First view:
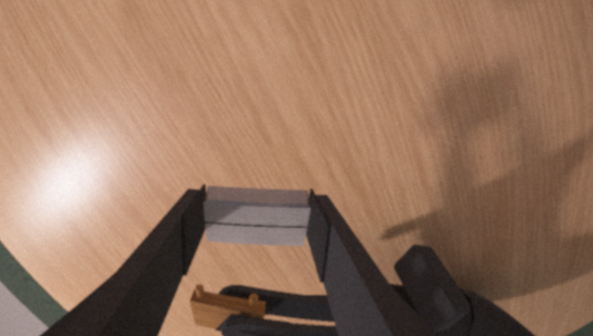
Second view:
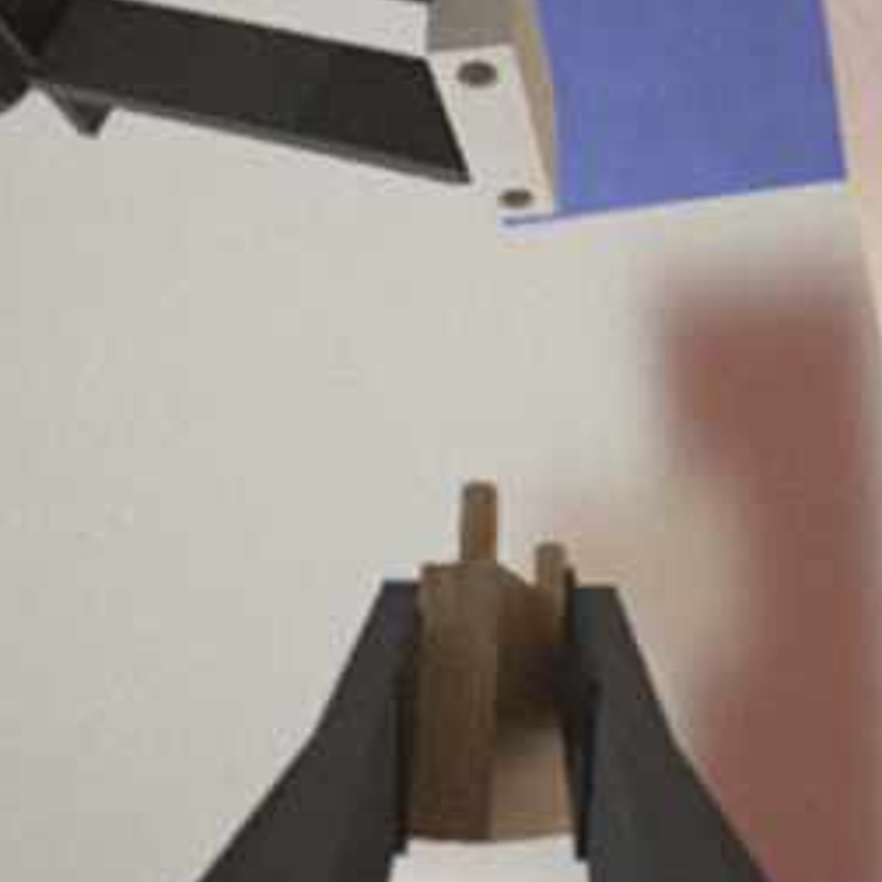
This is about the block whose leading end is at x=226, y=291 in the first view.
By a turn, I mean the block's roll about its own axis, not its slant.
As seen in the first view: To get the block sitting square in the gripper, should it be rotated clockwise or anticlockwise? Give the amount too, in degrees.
Anticlockwise, 19°
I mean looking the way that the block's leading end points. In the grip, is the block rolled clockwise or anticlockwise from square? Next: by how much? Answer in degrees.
Anticlockwise, 19°
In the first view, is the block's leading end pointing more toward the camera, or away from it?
Toward
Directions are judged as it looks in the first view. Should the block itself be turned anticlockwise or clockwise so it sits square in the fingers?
Anticlockwise
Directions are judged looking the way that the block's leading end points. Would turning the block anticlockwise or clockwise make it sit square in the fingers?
Clockwise
